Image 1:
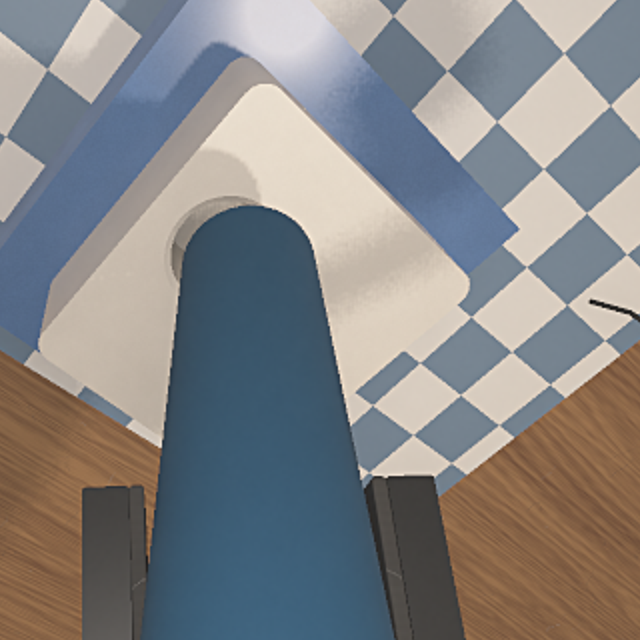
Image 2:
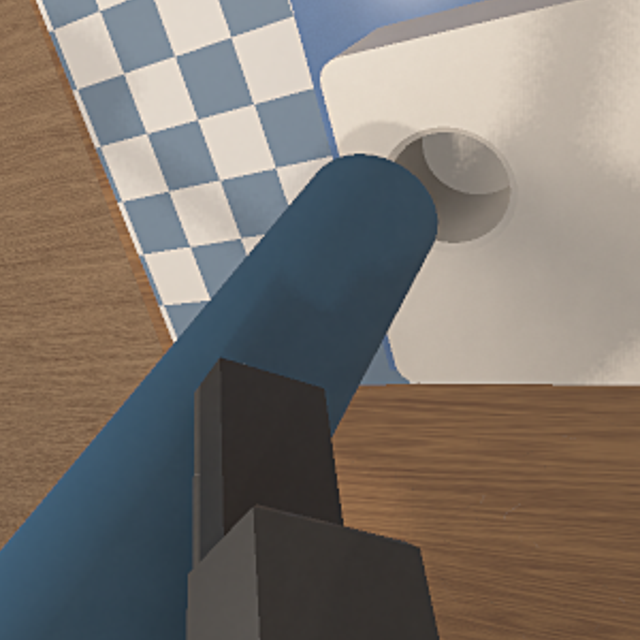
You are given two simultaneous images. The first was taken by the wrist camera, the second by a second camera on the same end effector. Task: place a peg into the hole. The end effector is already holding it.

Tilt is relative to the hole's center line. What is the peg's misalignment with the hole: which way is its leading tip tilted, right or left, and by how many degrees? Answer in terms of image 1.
Right, 6 degrees
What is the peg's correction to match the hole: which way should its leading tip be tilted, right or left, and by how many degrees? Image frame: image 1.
Left, 6 degrees
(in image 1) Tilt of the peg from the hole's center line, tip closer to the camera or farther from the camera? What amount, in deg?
closer, 1°
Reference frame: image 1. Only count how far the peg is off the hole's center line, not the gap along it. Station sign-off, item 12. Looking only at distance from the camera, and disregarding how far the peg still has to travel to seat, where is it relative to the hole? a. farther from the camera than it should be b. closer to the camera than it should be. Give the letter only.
b
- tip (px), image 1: [247, 269]
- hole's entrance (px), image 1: [226, 258]
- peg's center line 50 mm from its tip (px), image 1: [252, 386]
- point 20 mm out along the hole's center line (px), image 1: [233, 286]
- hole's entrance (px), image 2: [445, 191]
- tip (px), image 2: [369, 215]
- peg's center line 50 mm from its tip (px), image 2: [283, 343]
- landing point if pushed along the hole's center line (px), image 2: [411, 162]
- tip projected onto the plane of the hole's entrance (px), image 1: [231, 217]
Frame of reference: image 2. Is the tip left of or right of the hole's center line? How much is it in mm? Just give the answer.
left, 10 mm
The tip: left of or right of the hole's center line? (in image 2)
left
